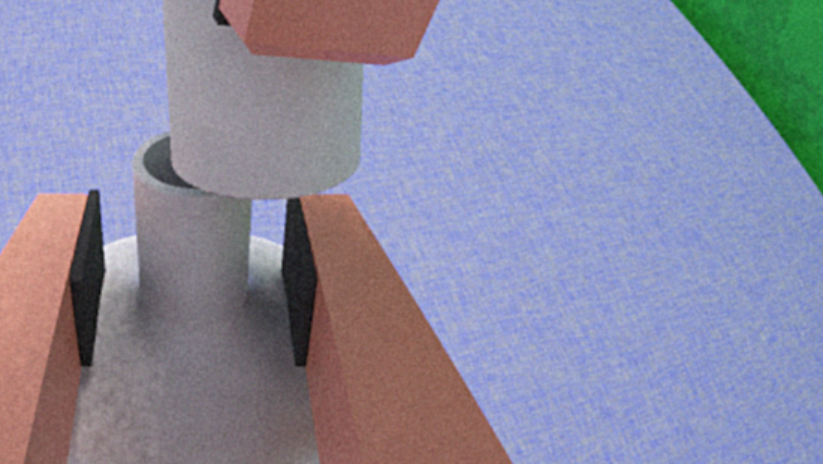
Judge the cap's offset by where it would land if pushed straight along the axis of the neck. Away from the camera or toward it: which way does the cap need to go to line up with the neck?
away
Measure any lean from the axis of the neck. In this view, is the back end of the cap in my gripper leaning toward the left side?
Yes
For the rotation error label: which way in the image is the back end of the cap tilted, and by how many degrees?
Left, 3°
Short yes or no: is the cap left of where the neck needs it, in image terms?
No
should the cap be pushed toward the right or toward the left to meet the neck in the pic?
toward the left
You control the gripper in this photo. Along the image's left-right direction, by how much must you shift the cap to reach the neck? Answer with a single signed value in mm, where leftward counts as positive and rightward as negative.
+7.1 mm
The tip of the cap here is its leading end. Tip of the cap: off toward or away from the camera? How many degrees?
Toward, 10°
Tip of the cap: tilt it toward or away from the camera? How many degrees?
Away, 10°
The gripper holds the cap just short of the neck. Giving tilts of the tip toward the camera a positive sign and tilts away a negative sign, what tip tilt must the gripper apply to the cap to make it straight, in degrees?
-10°
